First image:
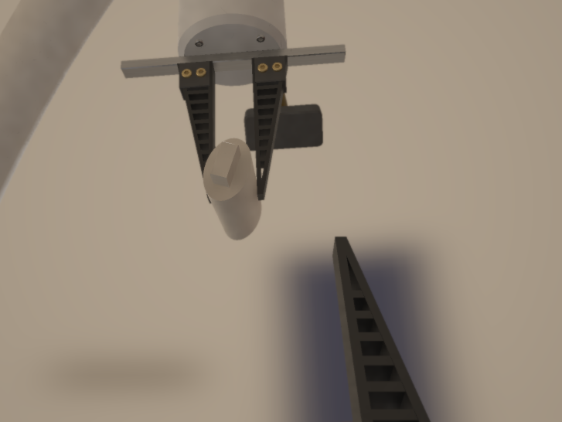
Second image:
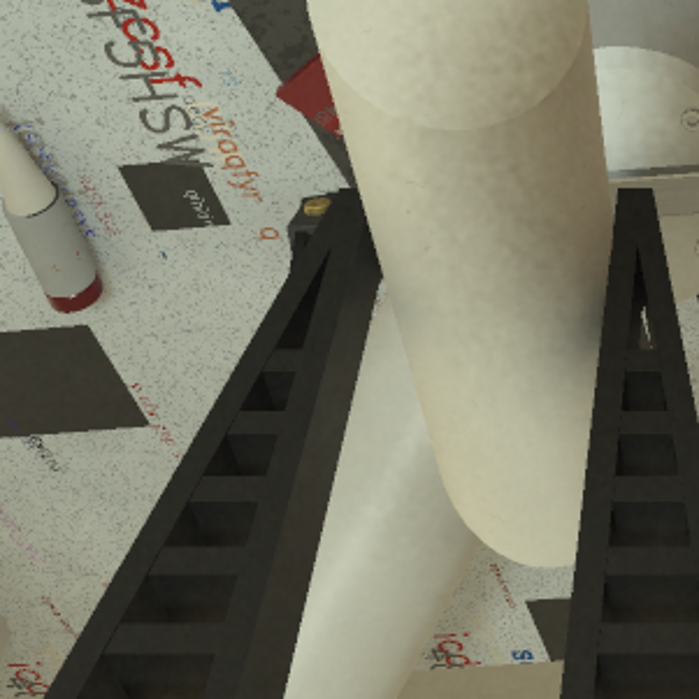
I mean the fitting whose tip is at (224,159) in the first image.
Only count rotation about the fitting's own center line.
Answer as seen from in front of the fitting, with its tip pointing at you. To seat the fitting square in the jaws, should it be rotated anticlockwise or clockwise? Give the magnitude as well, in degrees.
20° anticlockwise
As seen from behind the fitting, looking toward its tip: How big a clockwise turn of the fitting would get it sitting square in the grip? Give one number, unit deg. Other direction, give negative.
+20
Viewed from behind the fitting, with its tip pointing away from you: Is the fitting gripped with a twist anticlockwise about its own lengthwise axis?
Yes
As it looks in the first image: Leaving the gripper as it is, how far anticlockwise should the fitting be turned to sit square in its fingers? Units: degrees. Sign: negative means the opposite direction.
+20
